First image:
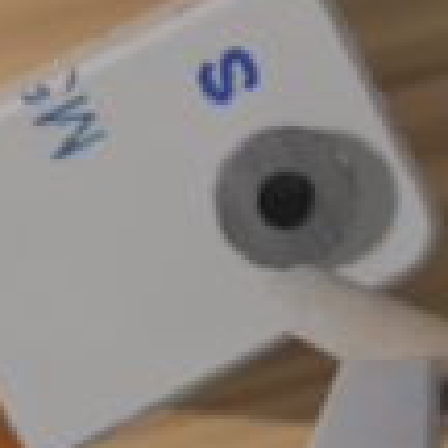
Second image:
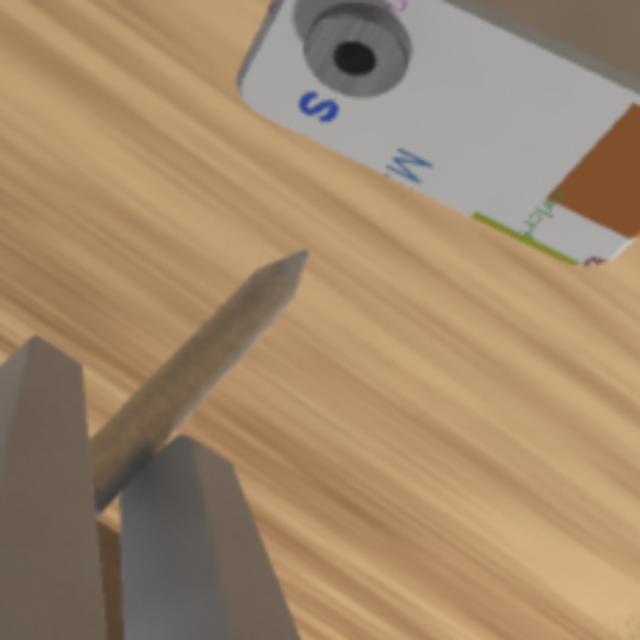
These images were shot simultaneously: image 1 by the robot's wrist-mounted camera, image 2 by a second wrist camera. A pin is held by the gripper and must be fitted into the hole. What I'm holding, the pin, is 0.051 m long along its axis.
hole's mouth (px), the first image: (286, 200)
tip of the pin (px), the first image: (270, 282)
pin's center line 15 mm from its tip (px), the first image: (343, 317)
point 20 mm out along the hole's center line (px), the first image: (295, 240)
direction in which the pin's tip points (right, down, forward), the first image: [-0.48, -0.02, 0.88]
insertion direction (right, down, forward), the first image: [-0.18, -0.06, 0.98]
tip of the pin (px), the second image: (305, 252)
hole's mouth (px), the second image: (354, 58)
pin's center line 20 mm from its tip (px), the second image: (215, 348)
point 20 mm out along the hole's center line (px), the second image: (317, 159)
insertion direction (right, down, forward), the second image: [0.36, -0.65, 0.66]
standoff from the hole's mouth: 33.6 mm
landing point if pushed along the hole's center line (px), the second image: (369, 70)
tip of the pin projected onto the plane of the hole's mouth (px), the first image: (260, 207)
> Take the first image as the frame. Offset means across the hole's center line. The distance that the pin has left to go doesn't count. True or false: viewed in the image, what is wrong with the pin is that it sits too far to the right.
False
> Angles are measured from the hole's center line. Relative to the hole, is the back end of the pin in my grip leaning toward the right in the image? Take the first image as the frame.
Yes
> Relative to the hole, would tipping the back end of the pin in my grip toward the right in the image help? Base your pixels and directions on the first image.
No
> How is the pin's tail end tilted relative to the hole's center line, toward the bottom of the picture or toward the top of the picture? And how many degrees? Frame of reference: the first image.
1 degree up
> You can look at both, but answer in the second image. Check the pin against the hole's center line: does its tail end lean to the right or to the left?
left
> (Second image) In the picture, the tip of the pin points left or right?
right
